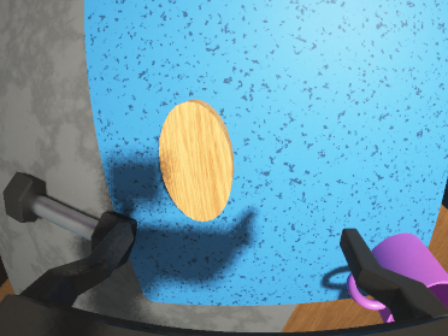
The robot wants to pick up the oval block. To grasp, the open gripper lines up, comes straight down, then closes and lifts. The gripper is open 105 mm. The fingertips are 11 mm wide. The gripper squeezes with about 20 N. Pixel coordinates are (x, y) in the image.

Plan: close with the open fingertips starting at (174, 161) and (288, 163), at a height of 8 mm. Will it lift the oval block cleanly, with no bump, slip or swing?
No
